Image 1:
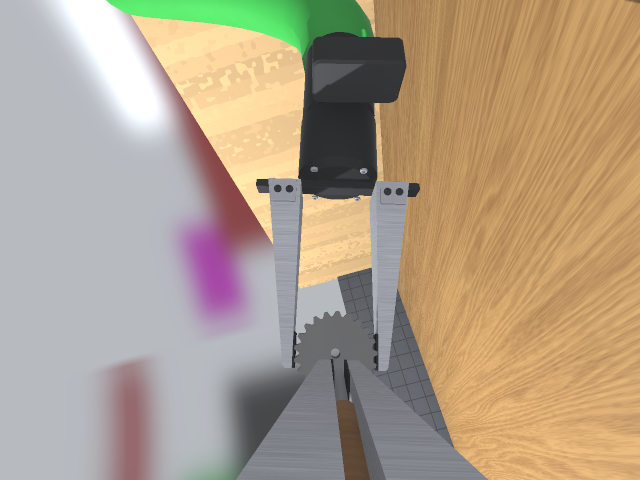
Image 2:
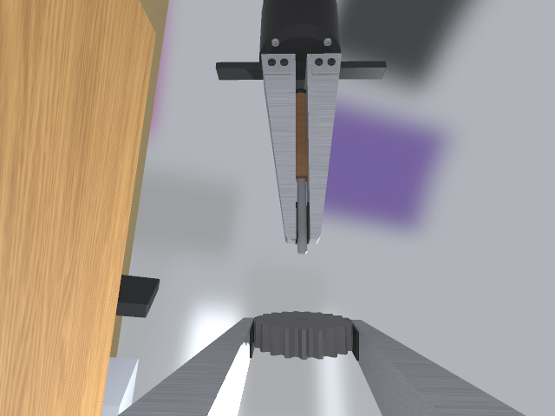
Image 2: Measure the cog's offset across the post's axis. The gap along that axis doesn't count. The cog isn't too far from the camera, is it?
Yes, it is.
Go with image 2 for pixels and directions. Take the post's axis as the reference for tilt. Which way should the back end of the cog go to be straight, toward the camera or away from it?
Toward the camera, by 11°.
